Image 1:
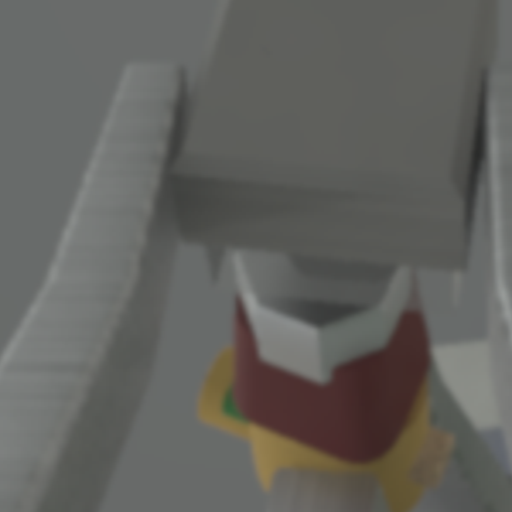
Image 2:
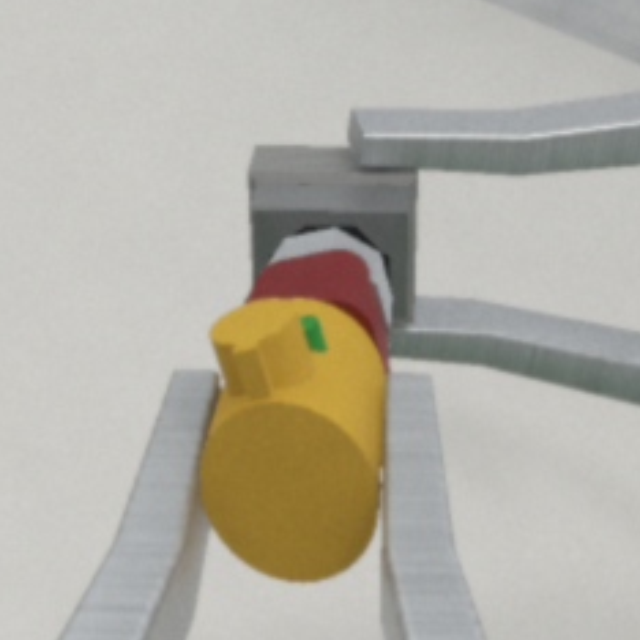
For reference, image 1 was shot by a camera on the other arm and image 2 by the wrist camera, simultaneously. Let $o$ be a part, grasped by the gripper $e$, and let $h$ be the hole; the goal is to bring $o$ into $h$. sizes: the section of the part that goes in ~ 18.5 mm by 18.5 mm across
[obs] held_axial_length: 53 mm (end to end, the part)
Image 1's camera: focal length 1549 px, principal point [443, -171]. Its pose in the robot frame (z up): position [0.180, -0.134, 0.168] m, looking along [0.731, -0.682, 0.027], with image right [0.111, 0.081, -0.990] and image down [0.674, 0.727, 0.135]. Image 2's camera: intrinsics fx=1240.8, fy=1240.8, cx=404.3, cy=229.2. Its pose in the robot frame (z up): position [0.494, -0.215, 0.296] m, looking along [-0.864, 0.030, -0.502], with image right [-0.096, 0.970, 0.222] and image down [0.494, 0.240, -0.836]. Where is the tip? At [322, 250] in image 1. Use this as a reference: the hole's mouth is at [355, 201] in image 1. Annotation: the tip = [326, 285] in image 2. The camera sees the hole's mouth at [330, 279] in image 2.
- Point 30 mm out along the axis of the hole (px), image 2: [318, 381]
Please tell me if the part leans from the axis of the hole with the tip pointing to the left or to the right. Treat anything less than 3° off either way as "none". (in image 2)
none
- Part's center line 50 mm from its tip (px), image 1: [340, 447]
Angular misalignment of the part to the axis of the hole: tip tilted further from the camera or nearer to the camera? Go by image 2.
Further
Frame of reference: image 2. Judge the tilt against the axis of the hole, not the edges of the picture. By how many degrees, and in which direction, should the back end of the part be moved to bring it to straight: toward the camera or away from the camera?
2°, away from the camera
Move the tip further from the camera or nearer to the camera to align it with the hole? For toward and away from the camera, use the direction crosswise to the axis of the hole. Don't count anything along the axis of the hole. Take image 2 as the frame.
Further
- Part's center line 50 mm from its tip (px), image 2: [292, 478]
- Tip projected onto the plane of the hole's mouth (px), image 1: [314, 197]
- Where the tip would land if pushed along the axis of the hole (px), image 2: [330, 254]
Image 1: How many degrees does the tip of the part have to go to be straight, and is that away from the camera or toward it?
2°, away from the camera
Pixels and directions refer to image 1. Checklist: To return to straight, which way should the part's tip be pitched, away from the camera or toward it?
The tip should be pitched 2° away from the camera.
